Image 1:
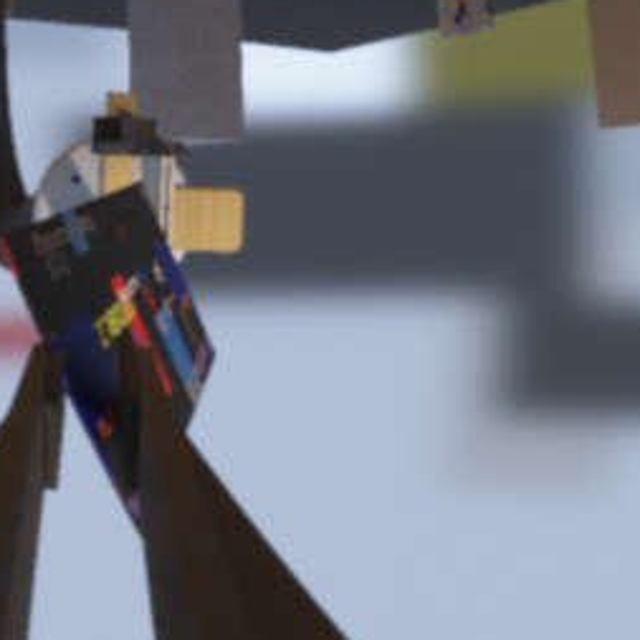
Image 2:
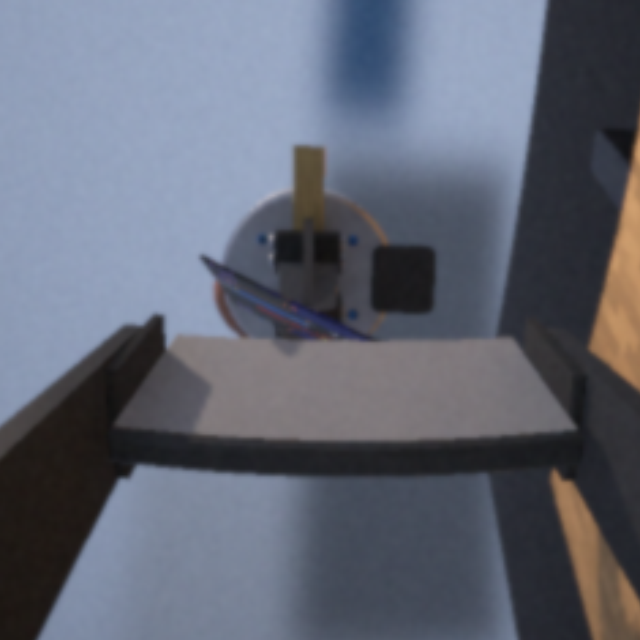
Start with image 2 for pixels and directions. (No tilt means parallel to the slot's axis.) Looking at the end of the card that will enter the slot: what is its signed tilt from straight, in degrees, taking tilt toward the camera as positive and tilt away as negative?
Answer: 23°
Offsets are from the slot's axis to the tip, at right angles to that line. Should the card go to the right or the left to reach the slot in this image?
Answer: The right
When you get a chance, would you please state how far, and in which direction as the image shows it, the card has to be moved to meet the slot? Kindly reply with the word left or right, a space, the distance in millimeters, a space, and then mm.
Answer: right 3.0 mm
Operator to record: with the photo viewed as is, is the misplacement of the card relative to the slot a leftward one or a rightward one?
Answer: Leftward
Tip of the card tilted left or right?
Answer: Right
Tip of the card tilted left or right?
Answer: Right
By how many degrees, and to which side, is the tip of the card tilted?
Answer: 4° to the right
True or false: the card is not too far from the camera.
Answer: True
